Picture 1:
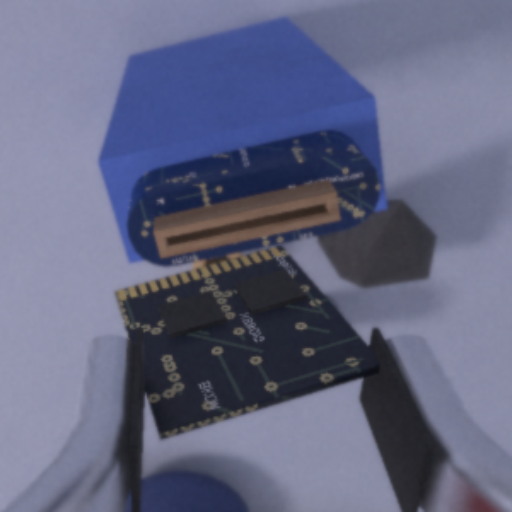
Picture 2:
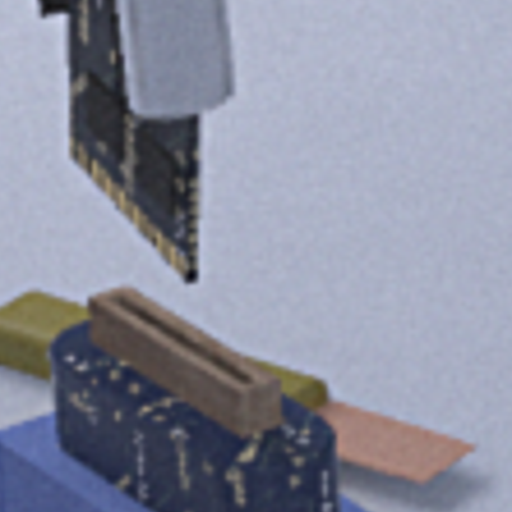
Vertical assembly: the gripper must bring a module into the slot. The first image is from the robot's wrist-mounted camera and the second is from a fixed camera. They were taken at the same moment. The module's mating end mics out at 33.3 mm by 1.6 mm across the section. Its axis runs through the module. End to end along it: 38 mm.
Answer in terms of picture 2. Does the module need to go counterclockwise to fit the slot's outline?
Yes
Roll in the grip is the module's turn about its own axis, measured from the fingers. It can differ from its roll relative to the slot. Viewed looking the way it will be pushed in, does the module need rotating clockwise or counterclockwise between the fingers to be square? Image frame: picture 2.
clockwise
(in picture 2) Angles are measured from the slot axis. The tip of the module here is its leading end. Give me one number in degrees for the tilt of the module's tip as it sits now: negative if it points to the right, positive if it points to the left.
+3.9°
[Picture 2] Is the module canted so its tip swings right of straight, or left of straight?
Left
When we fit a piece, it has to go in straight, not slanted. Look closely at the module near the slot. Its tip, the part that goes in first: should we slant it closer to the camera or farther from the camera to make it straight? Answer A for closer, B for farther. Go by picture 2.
A
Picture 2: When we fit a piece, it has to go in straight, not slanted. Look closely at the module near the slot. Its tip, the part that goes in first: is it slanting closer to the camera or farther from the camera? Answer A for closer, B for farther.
B
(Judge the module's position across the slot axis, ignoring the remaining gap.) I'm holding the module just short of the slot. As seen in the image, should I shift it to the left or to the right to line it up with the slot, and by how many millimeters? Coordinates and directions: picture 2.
To the right, 6 mm
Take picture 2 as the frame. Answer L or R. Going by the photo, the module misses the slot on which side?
L
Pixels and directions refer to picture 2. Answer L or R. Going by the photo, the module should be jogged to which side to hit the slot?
R
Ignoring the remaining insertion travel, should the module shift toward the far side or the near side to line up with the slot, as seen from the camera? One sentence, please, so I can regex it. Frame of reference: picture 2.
It should shift toward the near side.
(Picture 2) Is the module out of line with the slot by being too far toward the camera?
No
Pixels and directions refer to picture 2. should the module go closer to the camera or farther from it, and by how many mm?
closer to the camera, 9 mm
